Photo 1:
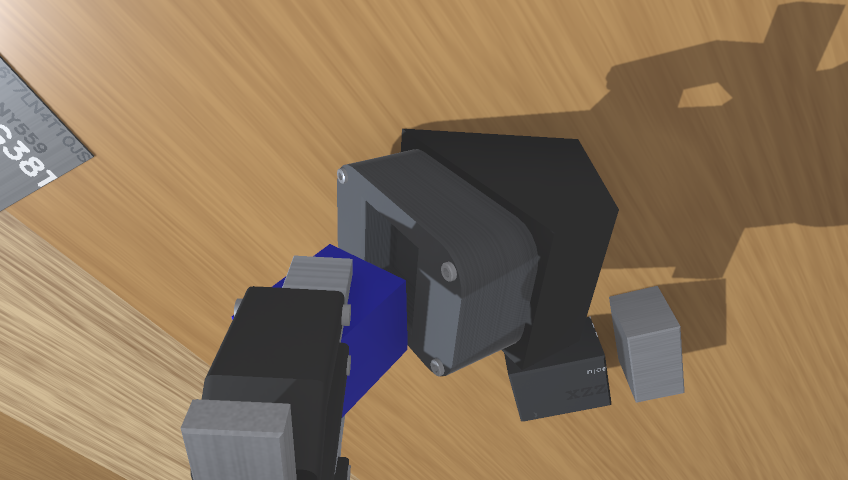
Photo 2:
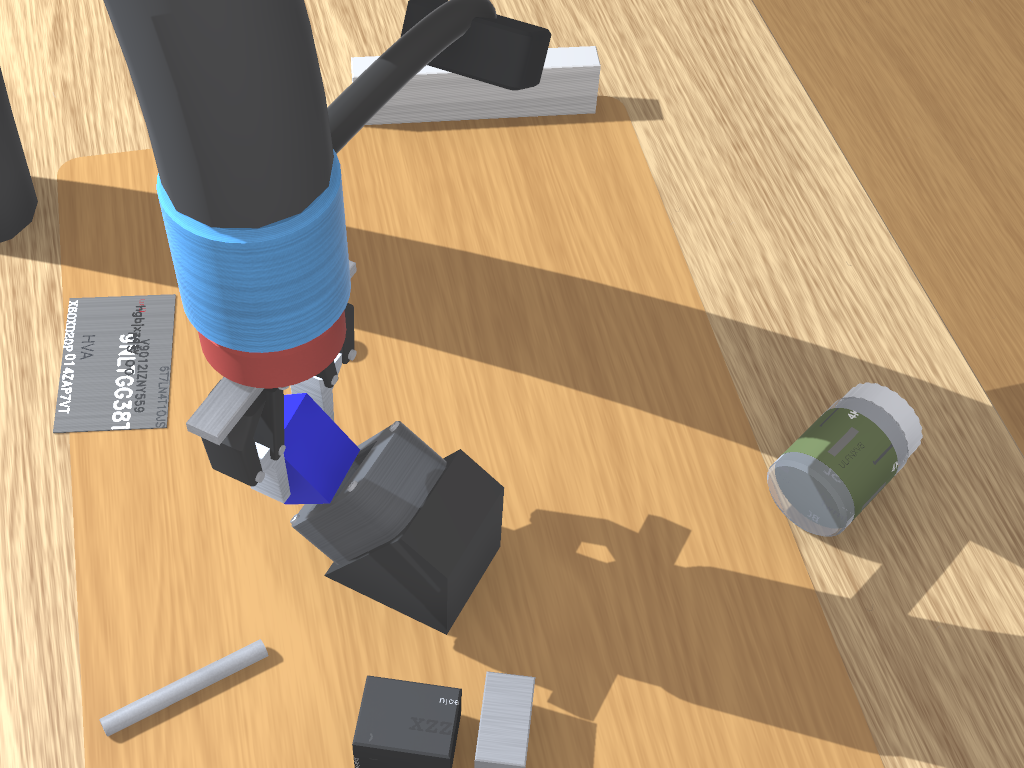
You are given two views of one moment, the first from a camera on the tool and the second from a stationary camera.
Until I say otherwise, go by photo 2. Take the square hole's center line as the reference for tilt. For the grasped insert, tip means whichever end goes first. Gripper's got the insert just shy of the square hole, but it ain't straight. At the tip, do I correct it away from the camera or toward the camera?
Toward
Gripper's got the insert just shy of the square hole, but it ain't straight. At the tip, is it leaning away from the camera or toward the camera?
Away
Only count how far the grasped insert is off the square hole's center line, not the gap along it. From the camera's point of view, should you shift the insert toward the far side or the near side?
The far side
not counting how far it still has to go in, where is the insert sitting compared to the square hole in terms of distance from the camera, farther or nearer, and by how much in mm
nearer, 6 mm
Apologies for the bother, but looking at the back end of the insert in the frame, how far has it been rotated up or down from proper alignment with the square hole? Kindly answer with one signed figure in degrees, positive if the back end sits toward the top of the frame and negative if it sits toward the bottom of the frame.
+4.4°
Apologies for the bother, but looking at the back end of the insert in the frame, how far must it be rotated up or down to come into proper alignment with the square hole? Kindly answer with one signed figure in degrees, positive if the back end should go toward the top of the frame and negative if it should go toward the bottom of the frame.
-4.4°
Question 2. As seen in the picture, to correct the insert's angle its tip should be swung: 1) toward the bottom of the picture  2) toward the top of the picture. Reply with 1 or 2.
2
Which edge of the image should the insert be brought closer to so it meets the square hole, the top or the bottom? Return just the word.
top
